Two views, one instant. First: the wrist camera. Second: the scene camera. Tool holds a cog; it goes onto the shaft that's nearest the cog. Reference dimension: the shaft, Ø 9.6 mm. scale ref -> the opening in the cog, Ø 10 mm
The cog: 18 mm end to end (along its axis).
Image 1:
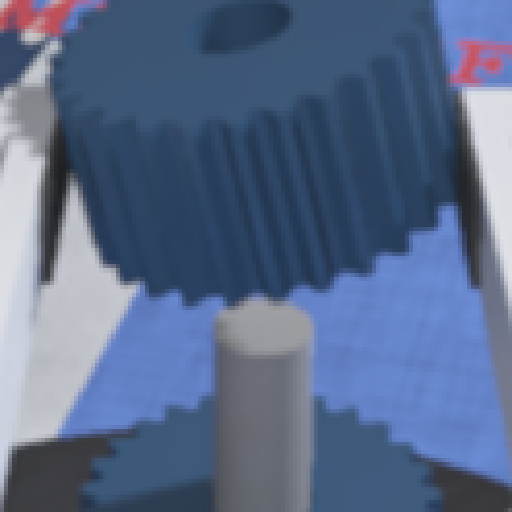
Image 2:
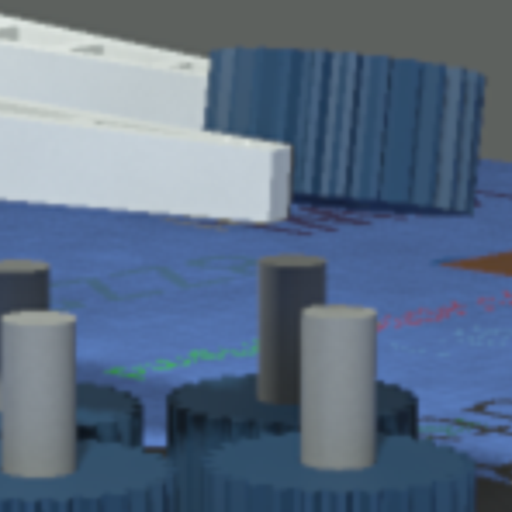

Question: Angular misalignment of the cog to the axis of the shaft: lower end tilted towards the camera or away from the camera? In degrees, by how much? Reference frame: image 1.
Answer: away, 1 deg
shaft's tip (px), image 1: (262, 326)
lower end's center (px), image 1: (278, 193)
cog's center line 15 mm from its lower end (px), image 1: (244, 52)
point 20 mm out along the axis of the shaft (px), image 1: (264, 139)
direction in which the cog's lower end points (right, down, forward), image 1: [0.21, 0.91, 0.36]
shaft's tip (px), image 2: (339, 312)
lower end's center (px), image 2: (335, 202)
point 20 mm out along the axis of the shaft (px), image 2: (340, 157)
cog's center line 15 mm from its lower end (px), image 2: (345, 86)
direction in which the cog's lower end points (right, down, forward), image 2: [-0.10, 0.99, -0.08]
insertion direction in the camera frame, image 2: [0.00, 0.99, 0.11]
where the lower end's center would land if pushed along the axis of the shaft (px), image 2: (334, 313)
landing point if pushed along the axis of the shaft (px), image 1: (277, 326)
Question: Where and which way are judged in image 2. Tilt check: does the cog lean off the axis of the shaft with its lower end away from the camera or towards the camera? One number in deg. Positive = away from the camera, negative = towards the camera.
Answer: -12
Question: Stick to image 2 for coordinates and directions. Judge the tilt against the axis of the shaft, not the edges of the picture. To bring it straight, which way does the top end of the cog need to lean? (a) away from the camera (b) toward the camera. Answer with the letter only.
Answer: b
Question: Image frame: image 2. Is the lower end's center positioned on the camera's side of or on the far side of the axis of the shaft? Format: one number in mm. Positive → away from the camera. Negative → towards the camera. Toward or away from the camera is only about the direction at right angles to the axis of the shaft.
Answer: -1.2
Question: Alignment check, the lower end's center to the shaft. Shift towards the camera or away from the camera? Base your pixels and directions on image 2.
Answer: away
